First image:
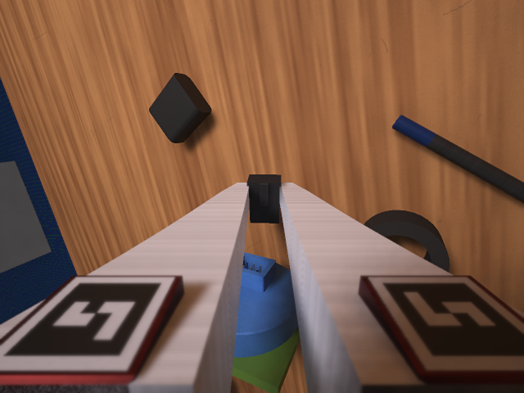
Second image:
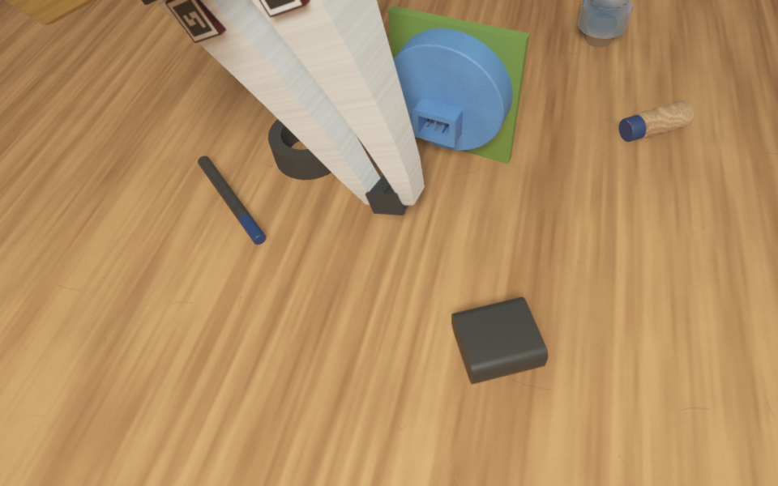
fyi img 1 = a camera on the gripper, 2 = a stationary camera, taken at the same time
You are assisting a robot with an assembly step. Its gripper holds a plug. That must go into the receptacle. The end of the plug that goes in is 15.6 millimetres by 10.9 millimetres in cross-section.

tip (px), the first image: (265, 218)
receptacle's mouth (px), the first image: (252, 263)
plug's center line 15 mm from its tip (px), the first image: (264, 193)
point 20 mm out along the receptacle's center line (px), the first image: (251, 230)
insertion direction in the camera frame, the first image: [0.00, 0.95, 0.32]
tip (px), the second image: (408, 174)
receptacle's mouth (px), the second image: (433, 129)
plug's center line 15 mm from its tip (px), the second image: (393, 193)
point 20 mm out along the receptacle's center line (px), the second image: (416, 156)
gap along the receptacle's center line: 0.0237 m
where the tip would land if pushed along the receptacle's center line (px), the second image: (428, 142)
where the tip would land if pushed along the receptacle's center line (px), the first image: (264, 255)

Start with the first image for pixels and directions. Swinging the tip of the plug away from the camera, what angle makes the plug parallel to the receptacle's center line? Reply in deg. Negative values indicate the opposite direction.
-7

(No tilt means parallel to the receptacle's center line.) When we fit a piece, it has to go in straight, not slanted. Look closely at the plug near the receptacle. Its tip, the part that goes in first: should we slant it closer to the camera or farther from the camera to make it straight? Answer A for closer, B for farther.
A

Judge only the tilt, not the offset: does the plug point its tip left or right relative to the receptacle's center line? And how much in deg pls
1 degree right

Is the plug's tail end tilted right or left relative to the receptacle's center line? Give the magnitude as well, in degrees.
1 degree left

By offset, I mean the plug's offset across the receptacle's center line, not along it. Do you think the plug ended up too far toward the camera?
No

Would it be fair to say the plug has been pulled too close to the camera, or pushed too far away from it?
pushed

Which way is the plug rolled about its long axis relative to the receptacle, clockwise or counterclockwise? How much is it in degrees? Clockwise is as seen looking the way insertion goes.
21 degrees counterclockwise

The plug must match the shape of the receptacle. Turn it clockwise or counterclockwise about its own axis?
clockwise

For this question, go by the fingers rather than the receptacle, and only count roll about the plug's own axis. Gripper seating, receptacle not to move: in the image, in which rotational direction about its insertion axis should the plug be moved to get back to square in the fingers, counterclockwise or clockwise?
Counterclockwise

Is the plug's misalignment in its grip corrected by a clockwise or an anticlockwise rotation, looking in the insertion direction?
Anticlockwise
